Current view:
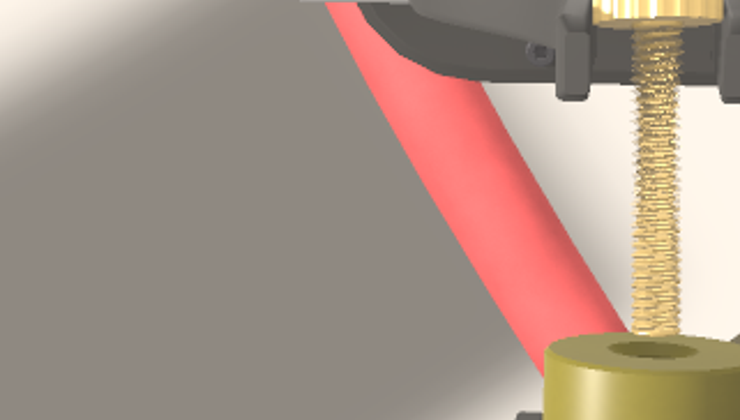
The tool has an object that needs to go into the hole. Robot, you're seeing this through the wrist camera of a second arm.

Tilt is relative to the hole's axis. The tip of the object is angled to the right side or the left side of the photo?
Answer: It is angled to the right side.
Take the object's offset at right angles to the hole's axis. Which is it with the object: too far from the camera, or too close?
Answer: Too far from the camera, 2.8 mm.
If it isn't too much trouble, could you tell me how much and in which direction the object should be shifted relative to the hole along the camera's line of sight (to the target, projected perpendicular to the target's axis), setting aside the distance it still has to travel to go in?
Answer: 2.8 mm toward the camera
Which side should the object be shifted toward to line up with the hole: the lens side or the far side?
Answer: the lens side
